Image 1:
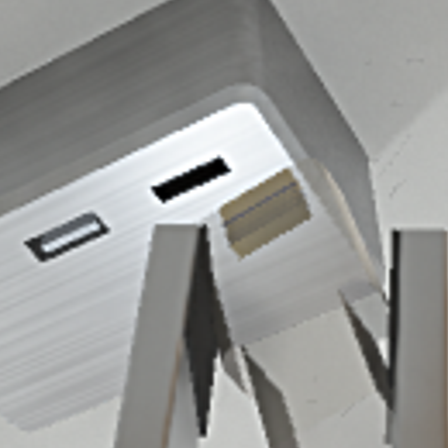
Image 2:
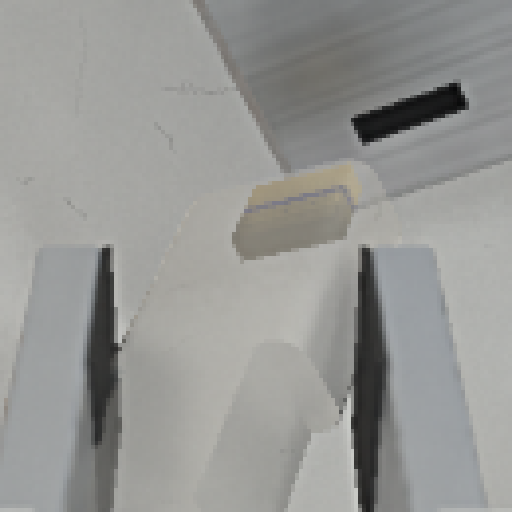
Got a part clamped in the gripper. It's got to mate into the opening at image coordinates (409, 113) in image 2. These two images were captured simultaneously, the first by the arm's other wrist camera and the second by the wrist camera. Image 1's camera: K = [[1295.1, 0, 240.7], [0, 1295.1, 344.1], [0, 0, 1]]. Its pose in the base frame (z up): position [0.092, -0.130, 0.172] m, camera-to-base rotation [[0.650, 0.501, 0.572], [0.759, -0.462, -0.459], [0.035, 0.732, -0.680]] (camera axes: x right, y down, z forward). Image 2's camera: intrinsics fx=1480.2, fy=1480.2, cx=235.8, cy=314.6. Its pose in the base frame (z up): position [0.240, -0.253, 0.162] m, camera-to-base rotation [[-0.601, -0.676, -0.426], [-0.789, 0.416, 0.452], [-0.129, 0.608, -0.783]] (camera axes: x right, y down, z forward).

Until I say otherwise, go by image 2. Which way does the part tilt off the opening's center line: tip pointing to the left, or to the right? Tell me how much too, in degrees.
right, 9 degrees

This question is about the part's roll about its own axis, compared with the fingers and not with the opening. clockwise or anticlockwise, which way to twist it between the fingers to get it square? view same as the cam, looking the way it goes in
clockwise

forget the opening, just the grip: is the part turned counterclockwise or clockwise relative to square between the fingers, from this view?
counterclockwise

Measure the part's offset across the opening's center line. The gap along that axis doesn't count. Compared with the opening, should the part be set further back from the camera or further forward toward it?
Further forward

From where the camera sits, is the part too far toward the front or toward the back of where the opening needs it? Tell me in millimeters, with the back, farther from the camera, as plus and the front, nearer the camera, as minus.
+4.5 mm

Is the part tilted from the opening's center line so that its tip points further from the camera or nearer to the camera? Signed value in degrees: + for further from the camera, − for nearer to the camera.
-5

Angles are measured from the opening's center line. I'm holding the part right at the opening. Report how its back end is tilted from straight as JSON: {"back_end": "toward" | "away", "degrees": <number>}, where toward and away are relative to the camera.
{"back_end": "away", "degrees": 5}

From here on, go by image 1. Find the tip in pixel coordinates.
(257, 193)

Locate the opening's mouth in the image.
(190, 179)

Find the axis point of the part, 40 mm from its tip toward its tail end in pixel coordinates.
(327, 397)

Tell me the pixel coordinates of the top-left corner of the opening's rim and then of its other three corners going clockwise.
(149, 188), (220, 155), (232, 171), (162, 203)

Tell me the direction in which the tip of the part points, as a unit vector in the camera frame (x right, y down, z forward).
[-0.19, -0.66, 0.73]

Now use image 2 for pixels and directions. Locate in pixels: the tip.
(309, 185)

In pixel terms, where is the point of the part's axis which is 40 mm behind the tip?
(184, 480)

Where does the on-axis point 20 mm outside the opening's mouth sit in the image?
(401, 224)

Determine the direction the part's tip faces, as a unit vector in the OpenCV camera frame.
[0.28, -0.65, 0.70]

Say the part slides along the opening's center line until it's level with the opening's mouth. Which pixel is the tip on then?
(316, 141)

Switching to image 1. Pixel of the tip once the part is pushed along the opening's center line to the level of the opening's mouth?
(255, 153)

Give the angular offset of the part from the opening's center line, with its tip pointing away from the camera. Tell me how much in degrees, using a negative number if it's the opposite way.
5

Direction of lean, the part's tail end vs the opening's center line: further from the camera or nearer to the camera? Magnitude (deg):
nearer, 5 degrees

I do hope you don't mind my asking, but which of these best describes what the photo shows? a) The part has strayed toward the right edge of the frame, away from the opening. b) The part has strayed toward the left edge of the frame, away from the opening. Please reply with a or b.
a

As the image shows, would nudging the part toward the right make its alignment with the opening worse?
Yes
